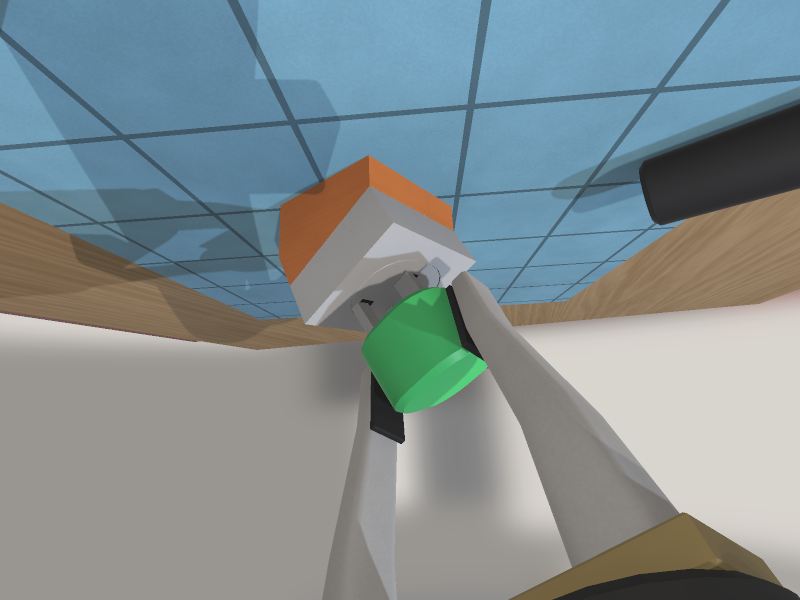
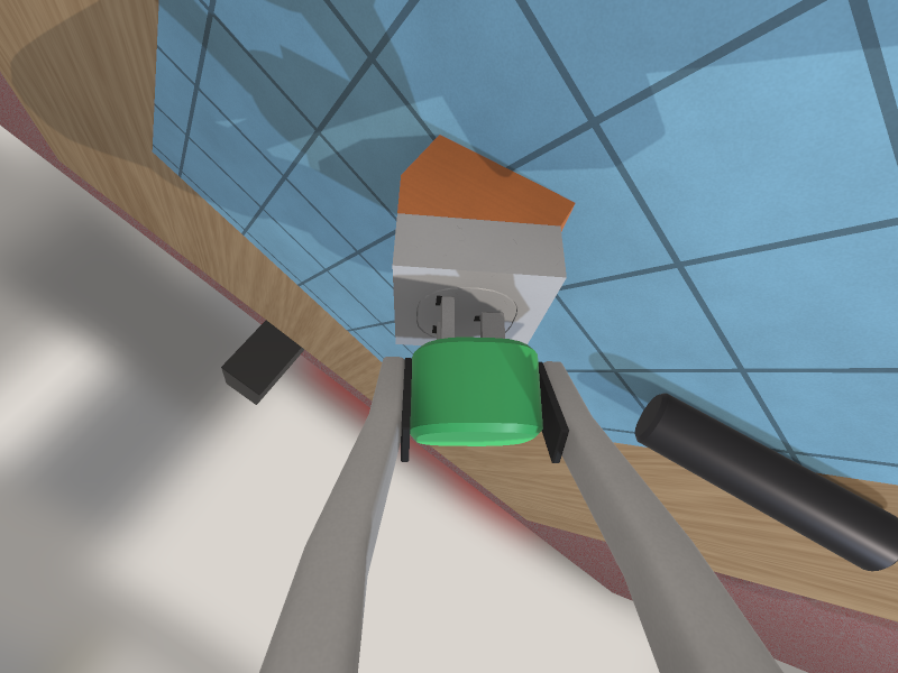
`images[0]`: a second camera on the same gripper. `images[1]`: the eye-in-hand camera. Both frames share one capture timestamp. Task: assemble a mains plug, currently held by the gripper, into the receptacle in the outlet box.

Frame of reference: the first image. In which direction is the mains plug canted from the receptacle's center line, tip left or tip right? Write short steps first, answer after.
Tip at (390, 291)
30 mm back along its center line: (431, 349)
If it were straight, that would be at (424, 350)
The difference has a component of 6.9 px right
At about 2.7 px/mm, that's 6.9 / 2.7 = 2.6 mm
Its back end leans asin(2.6 / 30) = 5° that way, so its tip points left
So: left
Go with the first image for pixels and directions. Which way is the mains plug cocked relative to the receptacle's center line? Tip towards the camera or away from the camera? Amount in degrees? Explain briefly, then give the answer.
If it were straight, the mains plug would be seen about 57° from end-on
It's seen about 62° from end-on
Its back end leans 62 - 57 = 5° away from the camera, so its tip points towards the camera
So: 5° towards
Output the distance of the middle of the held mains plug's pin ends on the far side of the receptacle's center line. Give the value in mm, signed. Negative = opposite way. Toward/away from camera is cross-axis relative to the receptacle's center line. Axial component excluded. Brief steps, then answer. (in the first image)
The first image: tip at (390, 291), receptacle at (397, 293)
The second image: tip at (471, 313), receptacle at (465, 317)
Let g be the gap along the axis, d the offset away from the first image's camera, and s the offset to the right in the first image
s ≈ -2.0 mm
In the first image it looks -2.1 mm out along the axis: 0.85 g + 0.53 d = -2.1
In the second image it looks 2.0 mm across the axis (right is positive): -0.58 d + 0.81 s = 2.0
Solving: g = 1.4 mm, d = -6.2 mm
So: -6.2
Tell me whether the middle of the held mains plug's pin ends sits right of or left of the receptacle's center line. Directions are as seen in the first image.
left
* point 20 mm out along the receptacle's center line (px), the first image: (418, 330)
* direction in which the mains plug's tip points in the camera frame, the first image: [-0.52, -0.73, 0.44]
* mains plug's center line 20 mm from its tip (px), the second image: (472, 367)
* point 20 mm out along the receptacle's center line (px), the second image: (465, 367)
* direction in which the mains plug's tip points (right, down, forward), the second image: [0.00, -0.94, 0.34]
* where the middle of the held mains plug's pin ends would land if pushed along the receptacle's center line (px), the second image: (471, 309)
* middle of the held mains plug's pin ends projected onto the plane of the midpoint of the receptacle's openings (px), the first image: (389, 288)
